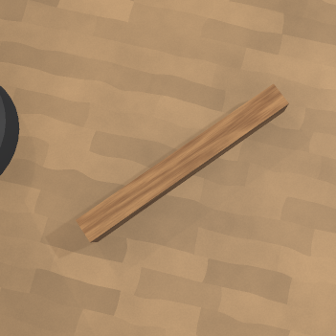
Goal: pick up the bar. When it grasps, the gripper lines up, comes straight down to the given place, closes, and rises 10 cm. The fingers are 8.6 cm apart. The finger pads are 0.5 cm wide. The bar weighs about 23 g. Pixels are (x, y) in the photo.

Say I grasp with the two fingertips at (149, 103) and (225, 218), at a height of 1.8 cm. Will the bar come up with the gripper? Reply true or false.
false
